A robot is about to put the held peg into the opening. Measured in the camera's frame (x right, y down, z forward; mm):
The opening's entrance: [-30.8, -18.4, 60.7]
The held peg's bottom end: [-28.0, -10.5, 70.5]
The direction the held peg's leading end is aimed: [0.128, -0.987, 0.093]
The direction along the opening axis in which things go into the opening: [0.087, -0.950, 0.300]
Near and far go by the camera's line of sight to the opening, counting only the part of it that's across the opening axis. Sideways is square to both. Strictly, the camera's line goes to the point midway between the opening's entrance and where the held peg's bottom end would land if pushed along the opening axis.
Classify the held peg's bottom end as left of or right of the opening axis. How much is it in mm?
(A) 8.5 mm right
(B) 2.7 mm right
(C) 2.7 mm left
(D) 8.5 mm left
A

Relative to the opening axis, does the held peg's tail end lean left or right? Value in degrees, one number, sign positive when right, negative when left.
4

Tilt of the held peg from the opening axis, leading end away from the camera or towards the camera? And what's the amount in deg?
Towards, 12°

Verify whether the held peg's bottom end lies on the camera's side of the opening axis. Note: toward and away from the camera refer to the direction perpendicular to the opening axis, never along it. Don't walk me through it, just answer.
No
